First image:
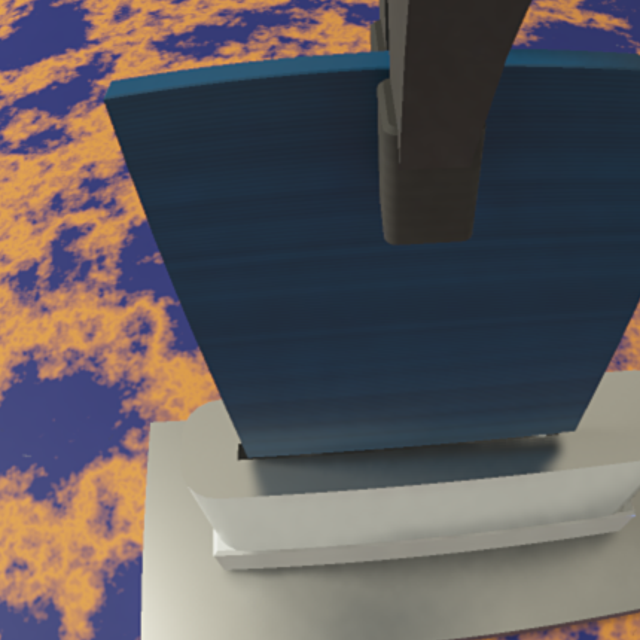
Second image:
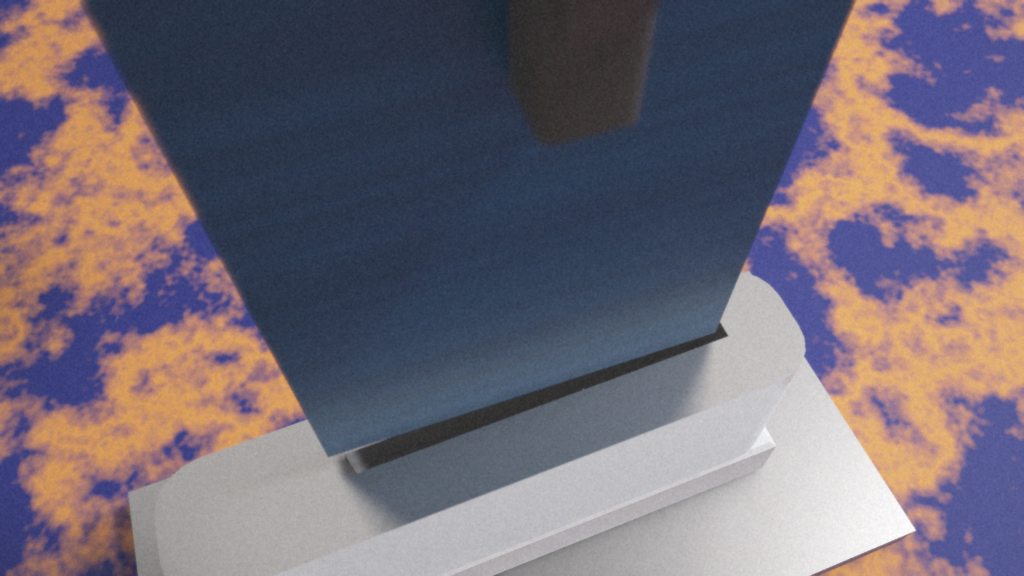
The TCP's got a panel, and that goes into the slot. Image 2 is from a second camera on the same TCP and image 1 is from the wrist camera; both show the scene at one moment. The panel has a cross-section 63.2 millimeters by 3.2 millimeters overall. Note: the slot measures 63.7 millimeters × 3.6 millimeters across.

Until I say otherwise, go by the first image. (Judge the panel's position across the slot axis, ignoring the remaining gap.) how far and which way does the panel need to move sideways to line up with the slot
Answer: 2 mm left

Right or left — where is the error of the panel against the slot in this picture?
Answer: Right

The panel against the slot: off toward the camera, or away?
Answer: toward the camera

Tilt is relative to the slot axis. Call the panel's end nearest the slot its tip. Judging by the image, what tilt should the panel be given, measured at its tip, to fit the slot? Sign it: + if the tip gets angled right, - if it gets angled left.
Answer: -2°
